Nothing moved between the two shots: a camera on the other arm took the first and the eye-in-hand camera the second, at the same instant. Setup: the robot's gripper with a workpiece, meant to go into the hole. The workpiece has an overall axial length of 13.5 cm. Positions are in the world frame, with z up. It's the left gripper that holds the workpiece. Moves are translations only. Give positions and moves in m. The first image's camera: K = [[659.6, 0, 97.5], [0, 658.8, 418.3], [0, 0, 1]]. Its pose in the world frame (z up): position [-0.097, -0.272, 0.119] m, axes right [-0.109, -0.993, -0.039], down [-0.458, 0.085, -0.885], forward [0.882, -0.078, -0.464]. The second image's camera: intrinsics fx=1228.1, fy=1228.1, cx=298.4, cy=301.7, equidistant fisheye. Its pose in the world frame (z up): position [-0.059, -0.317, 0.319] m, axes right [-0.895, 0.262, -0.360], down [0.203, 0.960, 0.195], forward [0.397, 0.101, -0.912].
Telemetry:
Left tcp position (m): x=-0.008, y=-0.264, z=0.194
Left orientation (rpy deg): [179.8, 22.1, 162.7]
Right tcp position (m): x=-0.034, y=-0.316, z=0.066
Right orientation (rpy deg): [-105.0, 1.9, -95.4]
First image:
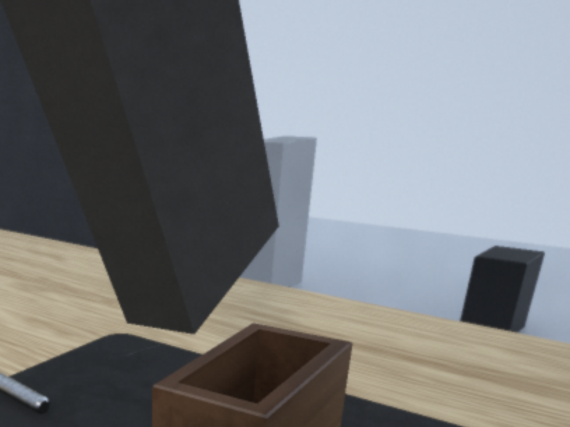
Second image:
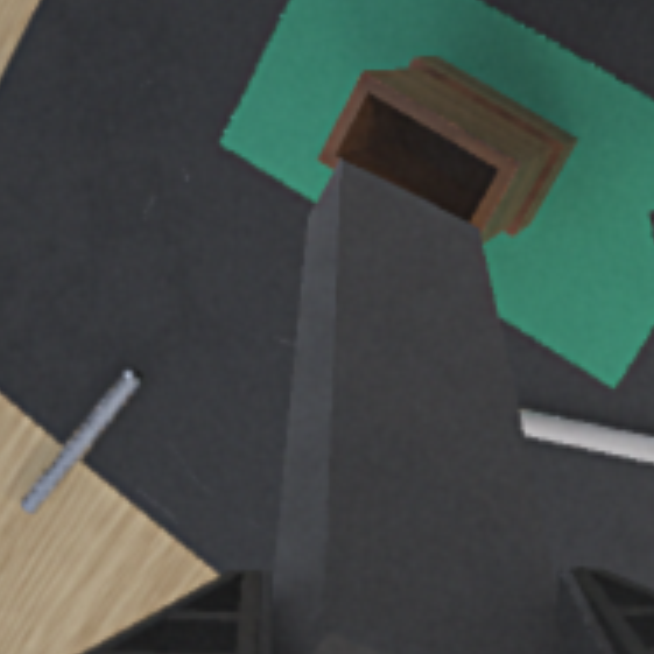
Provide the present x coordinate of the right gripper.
-0.034 m

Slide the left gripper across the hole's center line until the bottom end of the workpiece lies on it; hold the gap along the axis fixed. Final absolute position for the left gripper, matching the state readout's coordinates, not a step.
x=-0.011, y=-0.274, z=0.194
